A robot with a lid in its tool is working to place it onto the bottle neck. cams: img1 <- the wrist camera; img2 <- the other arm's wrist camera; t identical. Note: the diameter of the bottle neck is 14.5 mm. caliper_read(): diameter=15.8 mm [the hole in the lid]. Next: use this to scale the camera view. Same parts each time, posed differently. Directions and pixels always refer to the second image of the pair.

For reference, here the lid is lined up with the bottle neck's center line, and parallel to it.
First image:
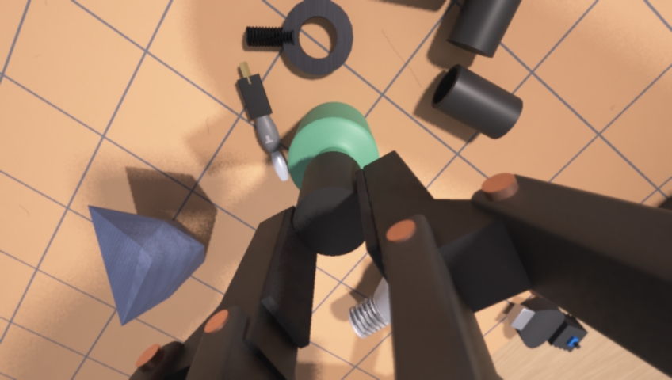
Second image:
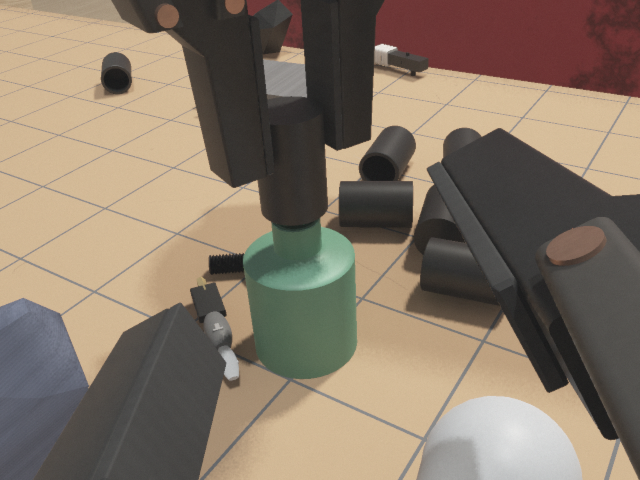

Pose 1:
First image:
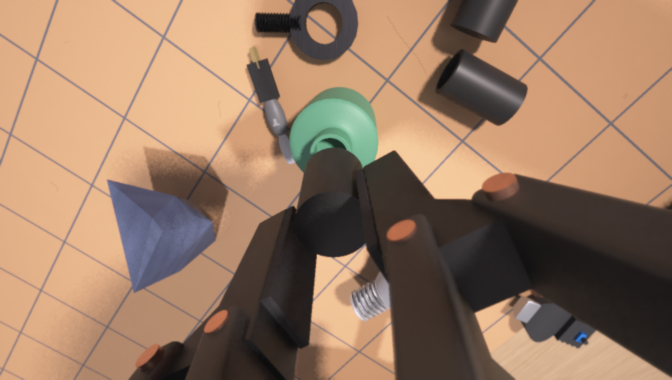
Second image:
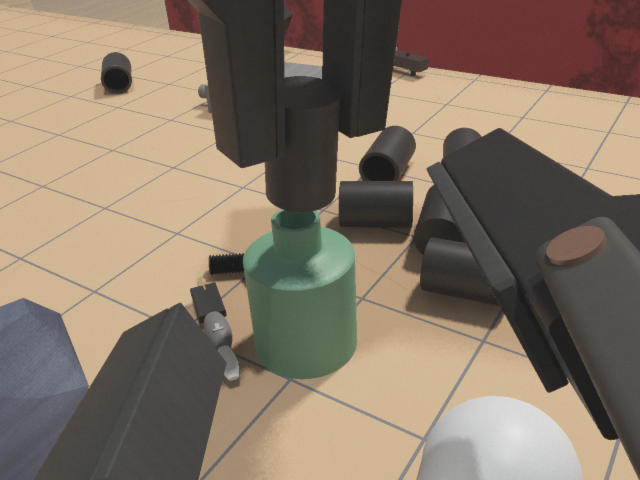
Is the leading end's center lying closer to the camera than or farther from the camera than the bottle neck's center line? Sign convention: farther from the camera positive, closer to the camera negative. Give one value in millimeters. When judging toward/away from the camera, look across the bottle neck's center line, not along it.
-3.9

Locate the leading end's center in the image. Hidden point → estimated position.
(300, 193)

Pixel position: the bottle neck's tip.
(295, 217)

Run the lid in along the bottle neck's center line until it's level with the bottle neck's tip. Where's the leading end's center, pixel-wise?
(303, 224)

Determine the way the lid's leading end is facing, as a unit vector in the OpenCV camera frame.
[-0.03, 0.79, 0.61]

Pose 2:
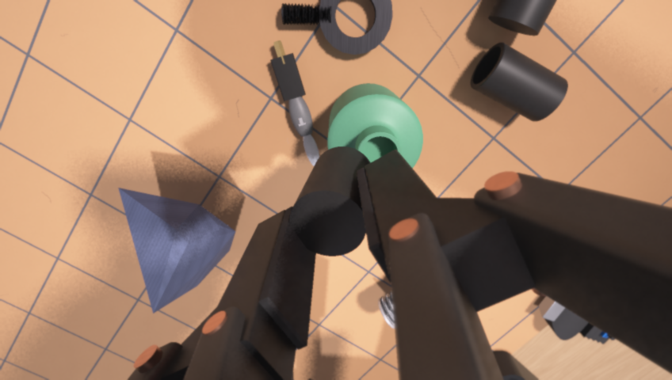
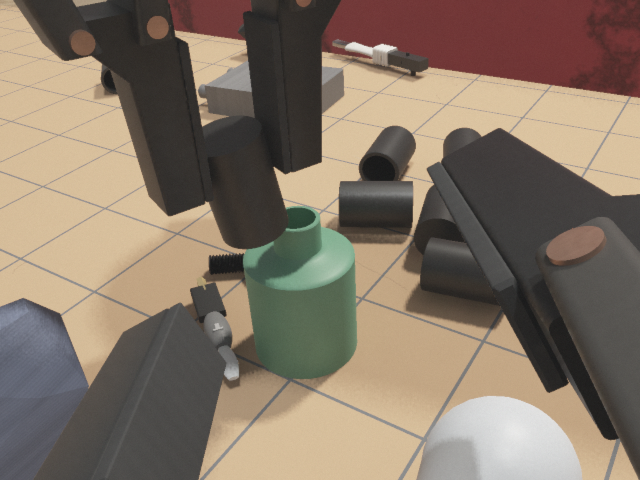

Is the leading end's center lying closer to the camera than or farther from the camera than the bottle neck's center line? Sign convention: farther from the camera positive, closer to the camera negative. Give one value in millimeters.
-5.6

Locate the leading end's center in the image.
(255, 227)

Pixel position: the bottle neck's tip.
(295, 217)

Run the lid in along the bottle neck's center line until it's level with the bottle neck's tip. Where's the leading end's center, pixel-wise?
(256, 232)

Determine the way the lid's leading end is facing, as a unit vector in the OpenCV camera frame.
[0.20, 0.76, 0.62]

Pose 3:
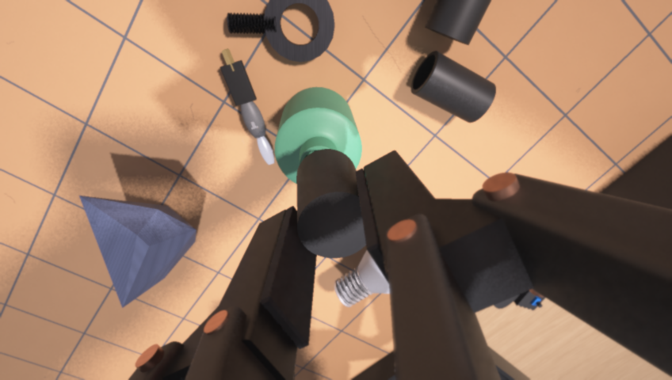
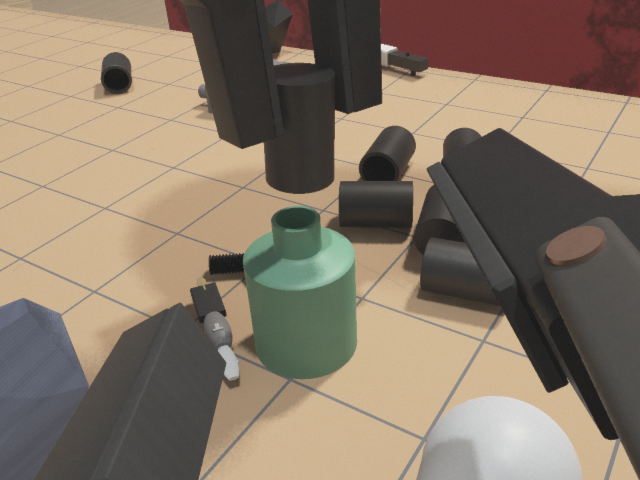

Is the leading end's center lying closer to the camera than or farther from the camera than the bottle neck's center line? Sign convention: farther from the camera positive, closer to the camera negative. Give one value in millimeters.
1.3

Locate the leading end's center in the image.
(300, 178)

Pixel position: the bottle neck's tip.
(295, 217)

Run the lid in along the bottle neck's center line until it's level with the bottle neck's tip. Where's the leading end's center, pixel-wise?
(303, 214)

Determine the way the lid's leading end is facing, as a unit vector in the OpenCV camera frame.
[0.01, 0.85, 0.53]

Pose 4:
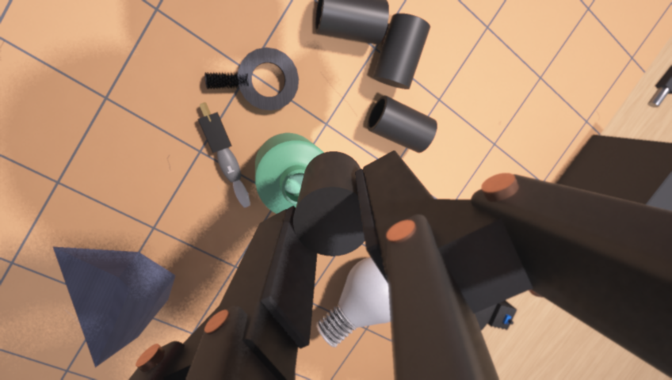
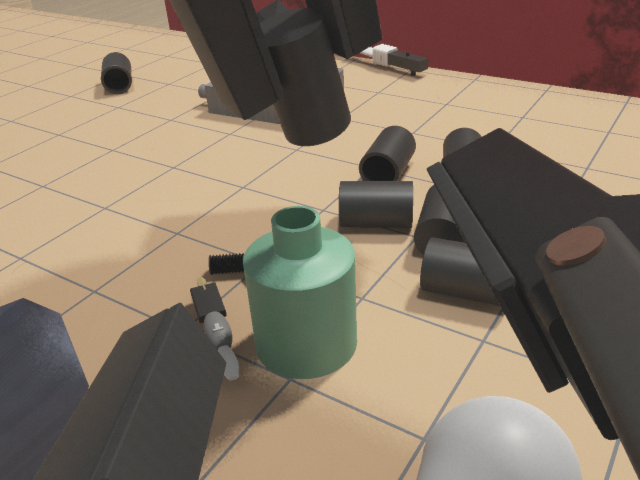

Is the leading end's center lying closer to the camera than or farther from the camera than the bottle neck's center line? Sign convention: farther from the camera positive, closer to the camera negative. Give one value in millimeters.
8.1

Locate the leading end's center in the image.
(317, 126)

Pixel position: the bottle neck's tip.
(295, 217)

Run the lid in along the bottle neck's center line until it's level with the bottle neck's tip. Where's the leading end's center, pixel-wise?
(322, 201)

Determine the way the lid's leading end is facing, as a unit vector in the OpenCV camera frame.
[0.26, 0.71, 0.65]

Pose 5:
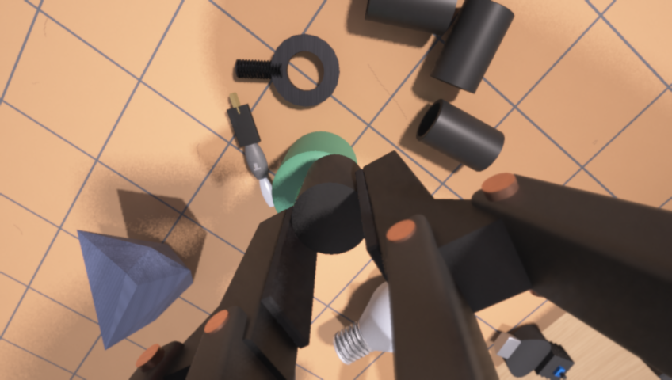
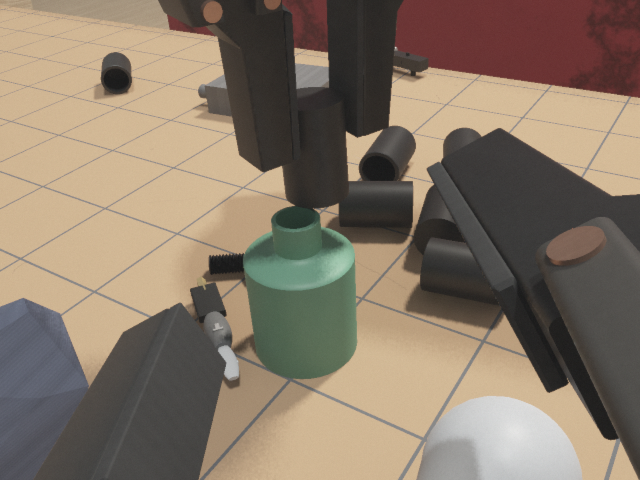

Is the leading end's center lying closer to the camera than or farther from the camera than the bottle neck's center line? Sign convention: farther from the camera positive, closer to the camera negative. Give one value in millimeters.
10.5

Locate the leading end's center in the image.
(317, 193)

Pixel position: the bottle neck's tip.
(295, 217)

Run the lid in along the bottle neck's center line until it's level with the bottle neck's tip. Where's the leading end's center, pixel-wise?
(317, 198)

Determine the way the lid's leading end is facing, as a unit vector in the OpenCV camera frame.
[0.07, 0.85, 0.52]
